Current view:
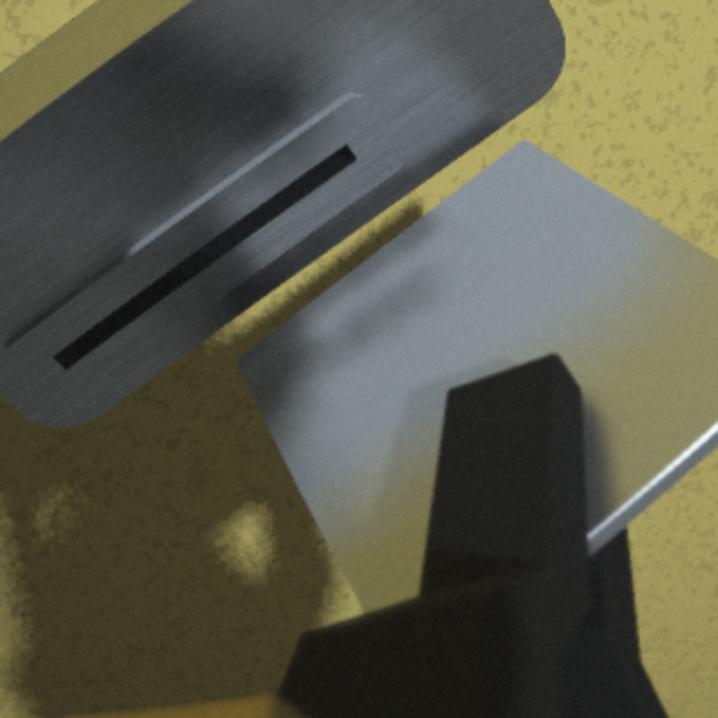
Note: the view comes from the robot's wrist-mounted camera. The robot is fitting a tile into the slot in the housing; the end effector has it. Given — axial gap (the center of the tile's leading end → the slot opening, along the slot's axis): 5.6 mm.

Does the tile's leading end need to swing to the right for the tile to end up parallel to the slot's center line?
Yes

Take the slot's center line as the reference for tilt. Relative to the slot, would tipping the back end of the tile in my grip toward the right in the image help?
No

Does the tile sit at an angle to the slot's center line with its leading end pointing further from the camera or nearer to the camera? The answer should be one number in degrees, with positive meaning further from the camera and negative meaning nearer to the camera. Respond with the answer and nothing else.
+1

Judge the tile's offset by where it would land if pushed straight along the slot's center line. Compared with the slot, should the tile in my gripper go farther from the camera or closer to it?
It should go closer to the camera.

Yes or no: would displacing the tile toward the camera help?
Yes
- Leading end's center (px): (385, 253)
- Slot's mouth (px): (200, 259)
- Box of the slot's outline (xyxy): [52, 143, 357, 370]
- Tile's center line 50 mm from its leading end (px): (540, 422)
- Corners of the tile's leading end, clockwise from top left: (235, 359), (523, 138), (530, 151), (245, 370)
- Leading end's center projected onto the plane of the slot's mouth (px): (374, 239)
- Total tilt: 4°
